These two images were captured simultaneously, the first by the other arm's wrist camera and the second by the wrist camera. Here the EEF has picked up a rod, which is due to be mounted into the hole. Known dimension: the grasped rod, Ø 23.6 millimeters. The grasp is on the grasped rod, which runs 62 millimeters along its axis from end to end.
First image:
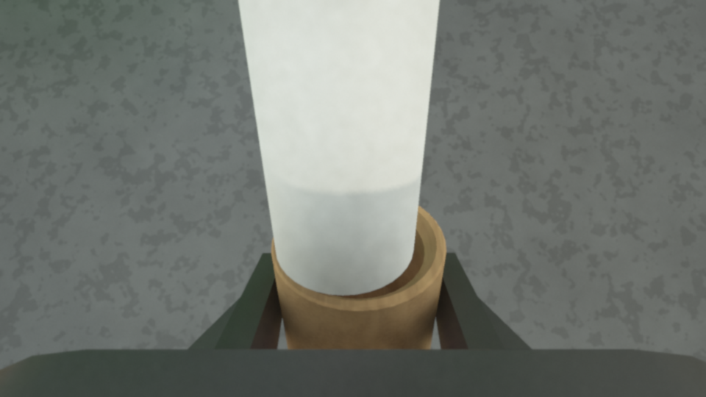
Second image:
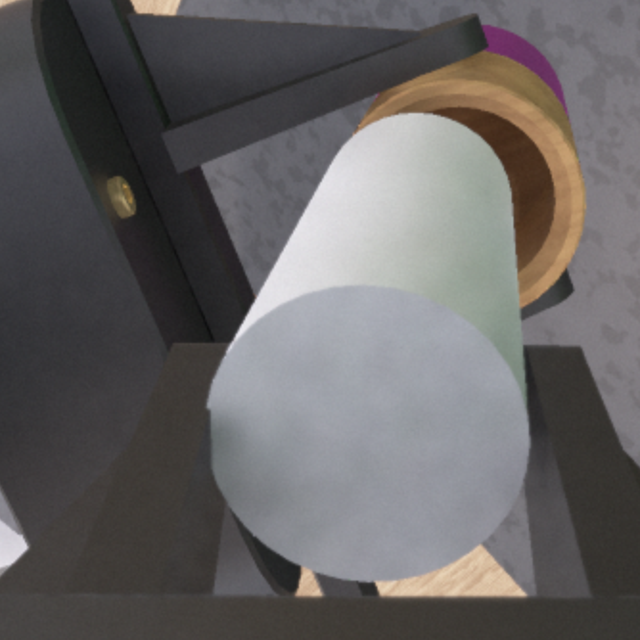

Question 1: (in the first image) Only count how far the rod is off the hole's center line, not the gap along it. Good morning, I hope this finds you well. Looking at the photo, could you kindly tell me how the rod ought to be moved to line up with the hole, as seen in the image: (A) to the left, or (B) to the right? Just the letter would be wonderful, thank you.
B
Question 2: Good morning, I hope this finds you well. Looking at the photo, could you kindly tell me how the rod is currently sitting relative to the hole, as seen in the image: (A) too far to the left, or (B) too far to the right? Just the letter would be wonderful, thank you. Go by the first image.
A
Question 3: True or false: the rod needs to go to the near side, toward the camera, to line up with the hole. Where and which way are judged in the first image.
False
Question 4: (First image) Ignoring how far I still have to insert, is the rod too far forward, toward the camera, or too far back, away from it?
It's too far forward.
